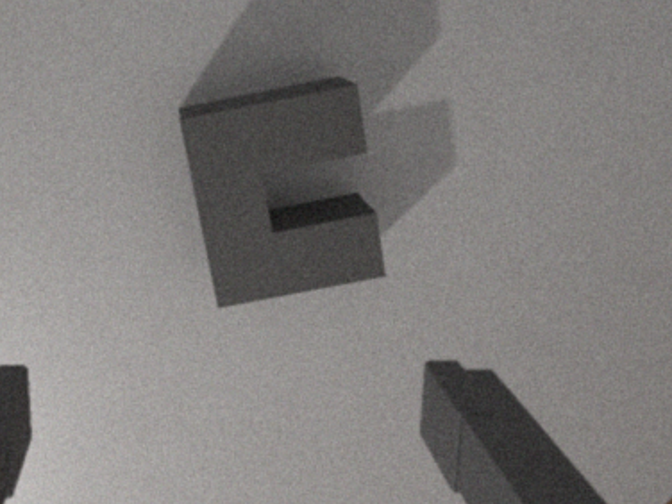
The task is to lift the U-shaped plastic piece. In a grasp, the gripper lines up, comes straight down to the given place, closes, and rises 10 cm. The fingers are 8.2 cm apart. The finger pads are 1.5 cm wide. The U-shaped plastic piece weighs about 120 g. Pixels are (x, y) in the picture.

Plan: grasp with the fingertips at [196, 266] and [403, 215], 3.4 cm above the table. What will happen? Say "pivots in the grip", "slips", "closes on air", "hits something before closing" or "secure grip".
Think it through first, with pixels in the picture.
Way in: clear.
Between the pads: nothing. They close 0.3 cm short of it.
Answer: closes on air
